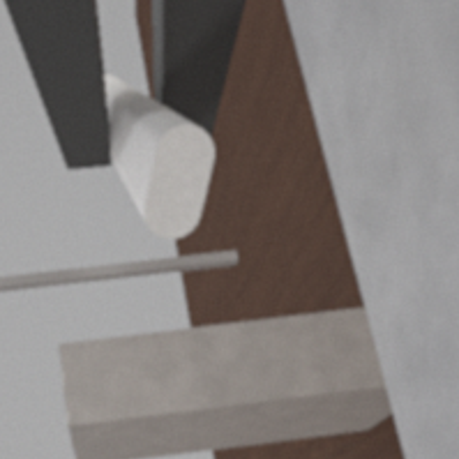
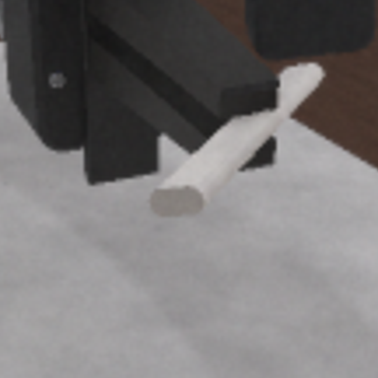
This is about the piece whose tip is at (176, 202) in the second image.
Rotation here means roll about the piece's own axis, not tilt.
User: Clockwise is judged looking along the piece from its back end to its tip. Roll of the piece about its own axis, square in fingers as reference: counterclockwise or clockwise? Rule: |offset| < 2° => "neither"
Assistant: clockwise
